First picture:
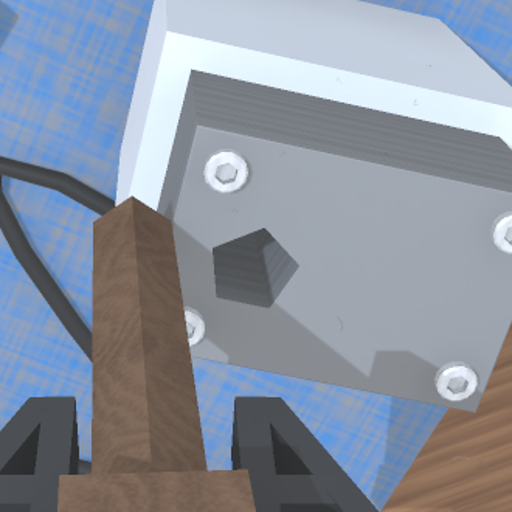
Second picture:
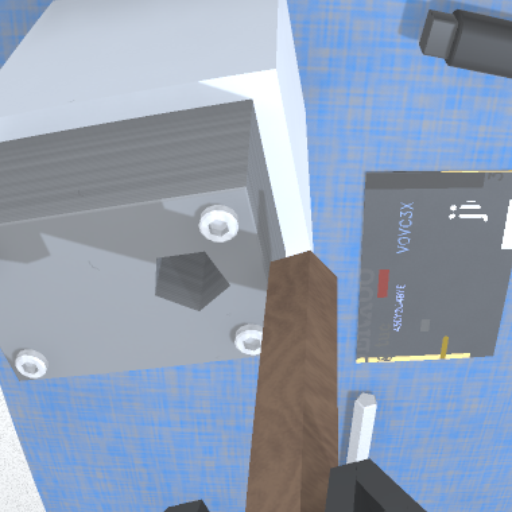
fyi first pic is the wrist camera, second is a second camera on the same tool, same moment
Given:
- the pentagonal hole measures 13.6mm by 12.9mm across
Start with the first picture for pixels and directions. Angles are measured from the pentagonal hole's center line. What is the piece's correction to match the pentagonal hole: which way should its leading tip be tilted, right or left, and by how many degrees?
Right, 2.7 degrees
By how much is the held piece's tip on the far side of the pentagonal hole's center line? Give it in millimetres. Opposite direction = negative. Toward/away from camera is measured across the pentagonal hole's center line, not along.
-7.7
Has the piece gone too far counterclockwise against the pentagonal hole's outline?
Yes
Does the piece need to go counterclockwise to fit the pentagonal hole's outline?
No
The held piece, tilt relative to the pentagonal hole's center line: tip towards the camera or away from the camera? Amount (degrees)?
Towards, 2.6°
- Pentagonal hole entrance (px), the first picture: (252, 269)
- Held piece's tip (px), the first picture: (132, 233)
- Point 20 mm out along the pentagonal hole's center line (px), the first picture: (264, 334)
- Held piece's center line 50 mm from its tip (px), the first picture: (146, 439)
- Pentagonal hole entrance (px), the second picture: (189, 281)
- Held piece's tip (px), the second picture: (301, 277)
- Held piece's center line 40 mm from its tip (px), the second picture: (291, 469)
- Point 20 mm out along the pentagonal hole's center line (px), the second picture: (178, 366)
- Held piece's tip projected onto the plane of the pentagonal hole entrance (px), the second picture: (301, 275)
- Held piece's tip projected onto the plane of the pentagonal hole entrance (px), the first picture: (132, 231)
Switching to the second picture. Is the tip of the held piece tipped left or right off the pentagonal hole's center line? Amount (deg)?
Right, 3.7°
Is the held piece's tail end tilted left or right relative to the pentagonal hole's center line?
Left
